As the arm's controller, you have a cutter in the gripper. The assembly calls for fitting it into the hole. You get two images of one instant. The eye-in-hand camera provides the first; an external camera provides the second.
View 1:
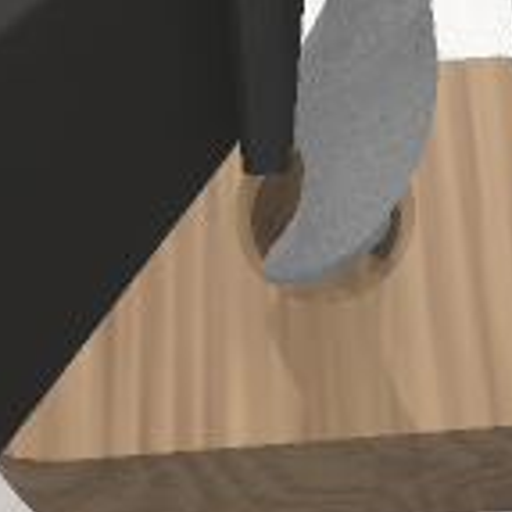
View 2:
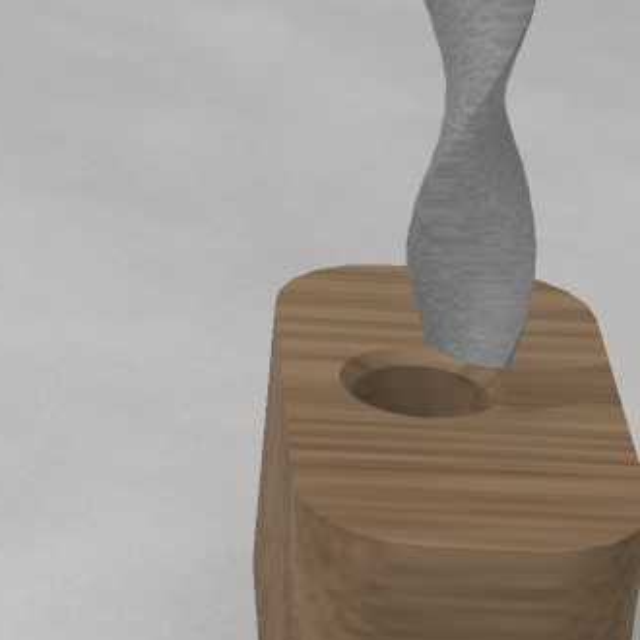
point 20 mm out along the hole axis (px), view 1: (310, 102)

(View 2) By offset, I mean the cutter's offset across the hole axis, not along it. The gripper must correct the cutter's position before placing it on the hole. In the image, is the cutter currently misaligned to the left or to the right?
To the right

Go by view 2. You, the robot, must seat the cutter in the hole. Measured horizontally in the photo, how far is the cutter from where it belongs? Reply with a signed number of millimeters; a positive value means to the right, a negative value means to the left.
+3.7 mm
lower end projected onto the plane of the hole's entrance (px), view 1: (330, 256)
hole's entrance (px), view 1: (324, 210)
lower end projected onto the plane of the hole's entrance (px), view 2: (464, 383)
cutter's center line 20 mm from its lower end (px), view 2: (474, 131)
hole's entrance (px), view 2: (422, 382)
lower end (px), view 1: (328, 241)
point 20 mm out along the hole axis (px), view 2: (444, 174)
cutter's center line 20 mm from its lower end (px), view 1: (349, 113)

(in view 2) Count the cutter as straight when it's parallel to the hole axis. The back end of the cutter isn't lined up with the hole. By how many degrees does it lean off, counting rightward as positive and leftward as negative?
-4.6°

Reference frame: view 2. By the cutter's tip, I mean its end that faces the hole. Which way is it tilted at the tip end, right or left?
right
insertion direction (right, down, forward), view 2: [-0.02, 0.89, 0.45]

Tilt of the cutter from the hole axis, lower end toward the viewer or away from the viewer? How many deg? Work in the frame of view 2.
6.6° toward
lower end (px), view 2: (468, 349)

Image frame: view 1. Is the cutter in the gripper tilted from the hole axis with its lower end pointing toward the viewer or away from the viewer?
toward

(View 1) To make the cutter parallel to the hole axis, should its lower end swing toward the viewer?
no

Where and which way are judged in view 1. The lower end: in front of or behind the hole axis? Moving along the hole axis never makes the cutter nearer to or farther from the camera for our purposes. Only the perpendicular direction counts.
in front

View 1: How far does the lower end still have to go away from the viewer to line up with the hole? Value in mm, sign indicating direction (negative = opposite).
3.8
